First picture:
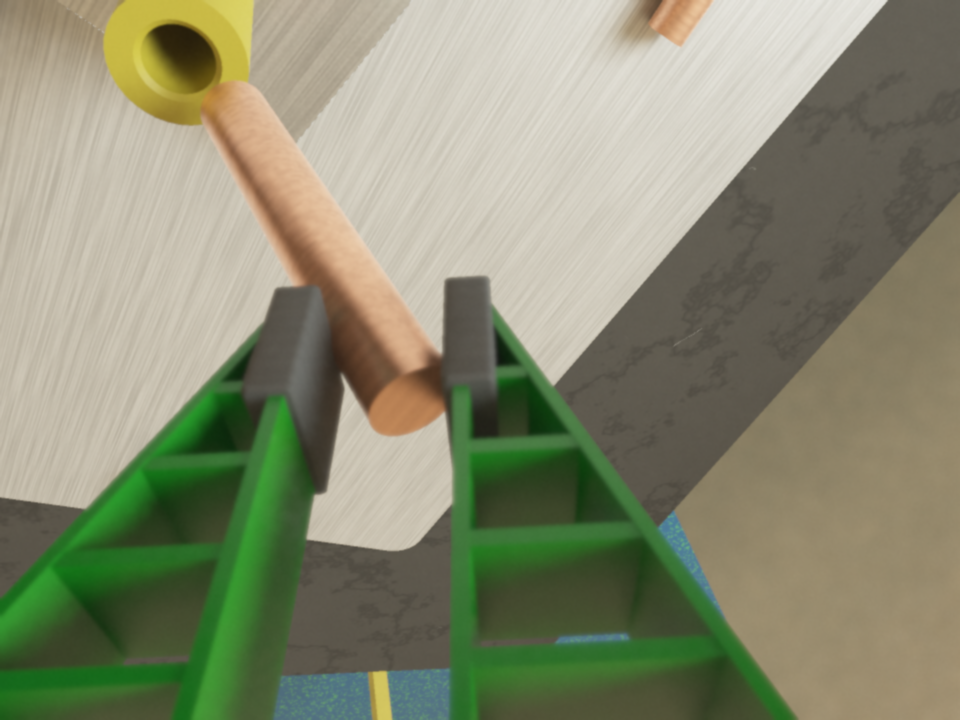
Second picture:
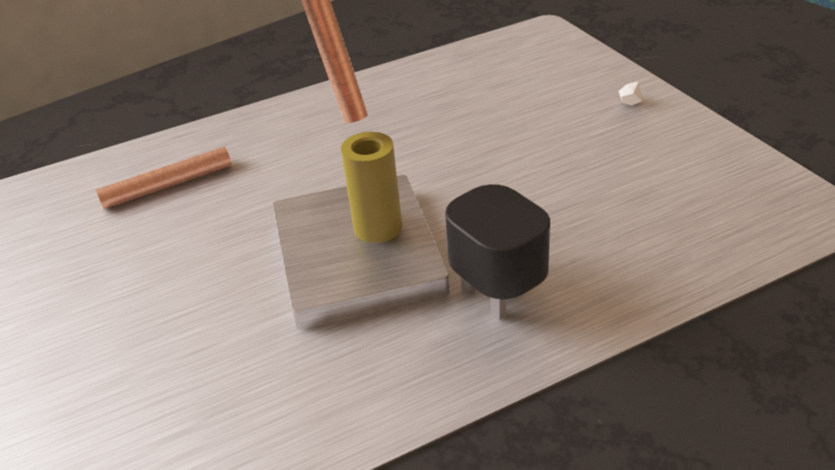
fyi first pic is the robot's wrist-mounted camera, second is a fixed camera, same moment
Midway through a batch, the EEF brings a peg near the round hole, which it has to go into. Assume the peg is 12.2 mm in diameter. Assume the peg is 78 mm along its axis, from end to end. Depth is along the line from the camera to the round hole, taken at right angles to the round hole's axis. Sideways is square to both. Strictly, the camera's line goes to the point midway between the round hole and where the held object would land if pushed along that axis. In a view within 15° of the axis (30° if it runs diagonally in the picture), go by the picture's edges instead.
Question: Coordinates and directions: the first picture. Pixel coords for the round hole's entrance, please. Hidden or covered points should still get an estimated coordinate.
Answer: (178, 62)

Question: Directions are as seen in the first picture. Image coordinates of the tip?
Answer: (234, 112)

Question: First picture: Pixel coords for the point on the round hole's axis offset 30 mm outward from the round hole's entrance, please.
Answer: (160, 135)

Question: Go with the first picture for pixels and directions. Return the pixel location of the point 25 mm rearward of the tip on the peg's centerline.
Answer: (277, 182)

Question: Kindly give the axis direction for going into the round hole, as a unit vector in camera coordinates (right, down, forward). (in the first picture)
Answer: [-0.21, -0.68, 0.70]

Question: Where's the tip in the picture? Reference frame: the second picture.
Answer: (356, 117)

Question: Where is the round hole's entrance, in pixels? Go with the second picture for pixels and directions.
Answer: (367, 145)

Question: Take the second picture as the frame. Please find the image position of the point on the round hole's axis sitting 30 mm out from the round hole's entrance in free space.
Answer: (359, 90)

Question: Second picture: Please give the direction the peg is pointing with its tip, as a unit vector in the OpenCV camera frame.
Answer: [0.29, 0.86, 0.42]

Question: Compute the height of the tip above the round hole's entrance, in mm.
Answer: 10

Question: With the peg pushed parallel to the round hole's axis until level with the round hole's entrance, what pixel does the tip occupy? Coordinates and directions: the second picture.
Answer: (358, 134)

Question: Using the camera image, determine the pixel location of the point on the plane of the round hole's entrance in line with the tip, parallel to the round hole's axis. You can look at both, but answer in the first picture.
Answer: (236, 91)

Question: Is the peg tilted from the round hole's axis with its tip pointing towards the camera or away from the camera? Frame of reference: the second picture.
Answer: Towards

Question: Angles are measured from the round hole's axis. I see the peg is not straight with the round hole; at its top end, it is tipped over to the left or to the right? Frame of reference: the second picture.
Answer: It is tipped to the left.

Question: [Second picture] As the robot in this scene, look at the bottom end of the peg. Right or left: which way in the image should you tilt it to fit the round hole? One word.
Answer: left

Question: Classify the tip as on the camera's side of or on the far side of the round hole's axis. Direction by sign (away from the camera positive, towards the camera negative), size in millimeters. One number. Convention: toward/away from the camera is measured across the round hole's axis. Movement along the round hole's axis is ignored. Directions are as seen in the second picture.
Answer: 11

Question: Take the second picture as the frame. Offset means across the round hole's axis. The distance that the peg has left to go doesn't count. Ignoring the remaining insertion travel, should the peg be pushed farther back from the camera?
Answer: No.
